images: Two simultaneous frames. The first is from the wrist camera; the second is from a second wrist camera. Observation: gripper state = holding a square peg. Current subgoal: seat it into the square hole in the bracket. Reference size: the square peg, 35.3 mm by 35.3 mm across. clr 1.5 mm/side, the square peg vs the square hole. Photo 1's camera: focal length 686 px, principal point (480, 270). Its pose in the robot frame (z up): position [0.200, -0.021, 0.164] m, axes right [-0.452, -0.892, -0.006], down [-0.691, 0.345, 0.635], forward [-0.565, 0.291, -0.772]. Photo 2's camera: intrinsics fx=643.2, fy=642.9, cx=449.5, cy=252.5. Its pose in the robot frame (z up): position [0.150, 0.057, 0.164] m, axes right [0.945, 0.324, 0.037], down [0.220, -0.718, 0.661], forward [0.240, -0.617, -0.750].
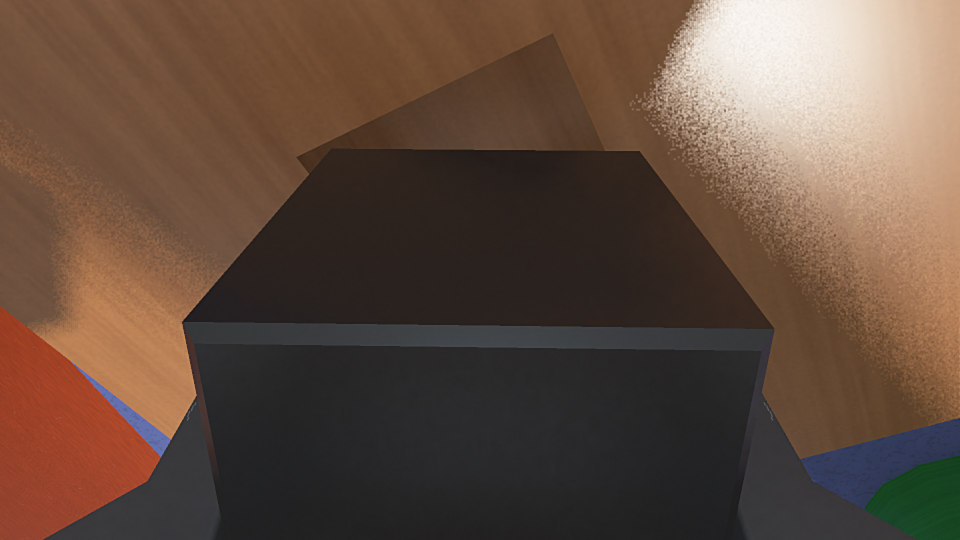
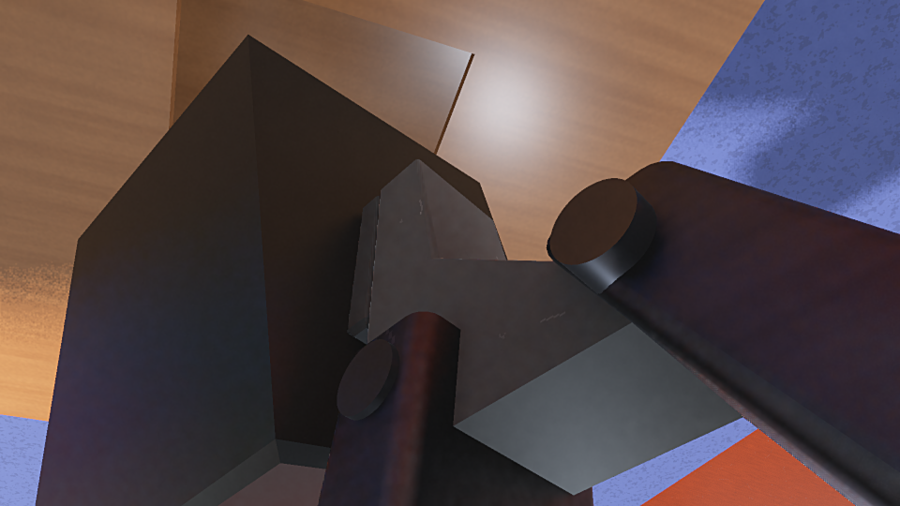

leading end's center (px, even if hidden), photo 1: (484, 285)
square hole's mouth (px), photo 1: (482, 208)
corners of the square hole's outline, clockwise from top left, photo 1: (296, 157), (553, 33), (651, 254), (432, 334)
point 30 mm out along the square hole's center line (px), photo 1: (482, 360)
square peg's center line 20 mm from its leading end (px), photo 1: (481, 371)
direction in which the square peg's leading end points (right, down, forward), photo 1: [0.02, -0.41, 0.91]
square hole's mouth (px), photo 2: (307, 134)
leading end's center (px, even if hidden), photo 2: (288, 204)
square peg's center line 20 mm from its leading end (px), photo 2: (302, 336)
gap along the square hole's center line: 17.0 mm
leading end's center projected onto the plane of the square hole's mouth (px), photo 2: (306, 134)
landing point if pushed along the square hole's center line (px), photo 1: (484, 209)
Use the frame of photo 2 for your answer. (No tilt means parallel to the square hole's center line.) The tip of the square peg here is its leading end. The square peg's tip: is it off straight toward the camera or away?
Toward, by 6°.
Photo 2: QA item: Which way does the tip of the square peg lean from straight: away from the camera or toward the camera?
The tip leans 6° toward the camera.
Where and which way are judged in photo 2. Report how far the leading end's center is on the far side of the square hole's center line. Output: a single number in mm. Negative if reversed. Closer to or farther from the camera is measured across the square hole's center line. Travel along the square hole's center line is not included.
0.1
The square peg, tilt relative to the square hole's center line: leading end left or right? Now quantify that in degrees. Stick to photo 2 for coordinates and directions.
14 degrees left
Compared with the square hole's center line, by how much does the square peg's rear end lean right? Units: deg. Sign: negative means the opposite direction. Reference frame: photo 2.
14
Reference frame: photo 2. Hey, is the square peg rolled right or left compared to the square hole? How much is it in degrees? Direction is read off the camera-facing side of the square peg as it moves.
27 degrees right
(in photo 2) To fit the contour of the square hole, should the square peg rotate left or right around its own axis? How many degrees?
27 degrees left
